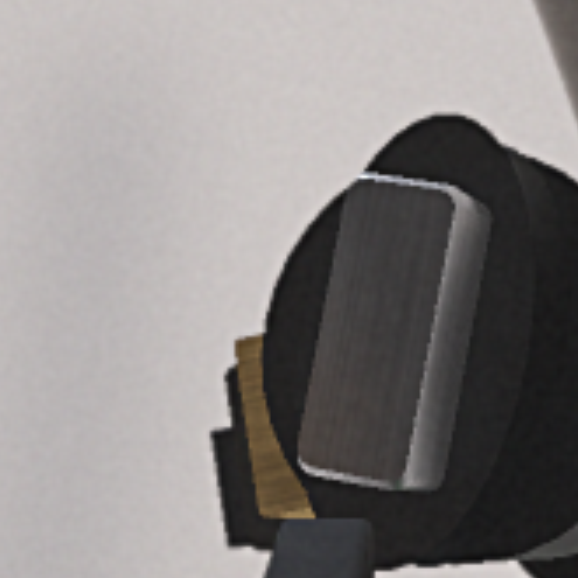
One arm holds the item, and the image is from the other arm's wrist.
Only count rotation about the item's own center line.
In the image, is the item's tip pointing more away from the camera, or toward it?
toward

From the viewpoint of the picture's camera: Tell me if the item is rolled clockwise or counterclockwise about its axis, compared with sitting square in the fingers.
clockwise

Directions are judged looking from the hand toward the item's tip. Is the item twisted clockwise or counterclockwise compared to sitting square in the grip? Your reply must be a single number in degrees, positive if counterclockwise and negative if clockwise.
21

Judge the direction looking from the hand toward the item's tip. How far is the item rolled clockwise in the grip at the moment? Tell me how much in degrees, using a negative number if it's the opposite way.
-21
